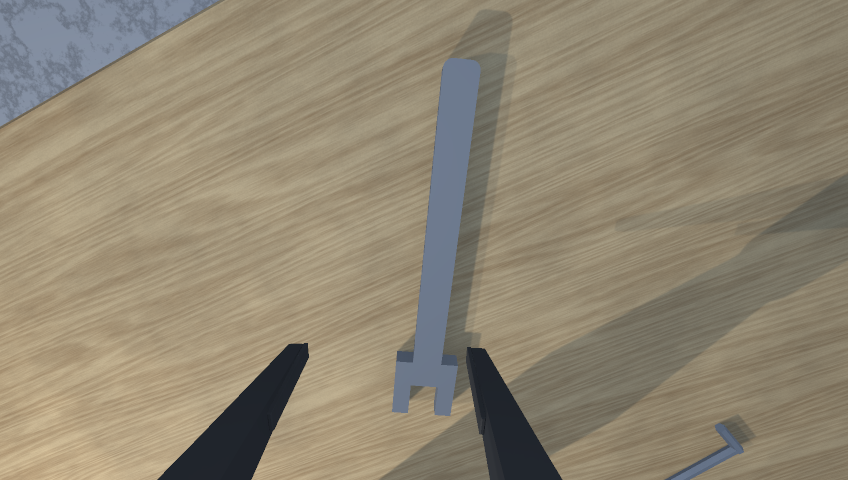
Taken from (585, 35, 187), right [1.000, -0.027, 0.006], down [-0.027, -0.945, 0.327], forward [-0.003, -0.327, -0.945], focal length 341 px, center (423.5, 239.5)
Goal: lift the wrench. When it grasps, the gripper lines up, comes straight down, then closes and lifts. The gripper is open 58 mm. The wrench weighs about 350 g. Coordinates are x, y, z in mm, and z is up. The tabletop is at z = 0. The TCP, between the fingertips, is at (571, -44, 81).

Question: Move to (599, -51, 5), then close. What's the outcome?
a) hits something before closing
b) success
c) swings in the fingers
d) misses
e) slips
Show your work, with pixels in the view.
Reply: Open fingertips: (399, 276) and (498, 278)
Their height above the table: 5 mm
Way in: clear.
The fingers overlap it by 6 mm from their tips.
Width at the pads: 17 mm
Once gripped, the pads press on it head-on.
Weight: about 350 g
Center of mass: (436, 280), 2 mm horizontally from the middle of where it's gripped
The pads can hold that.
Answer: b
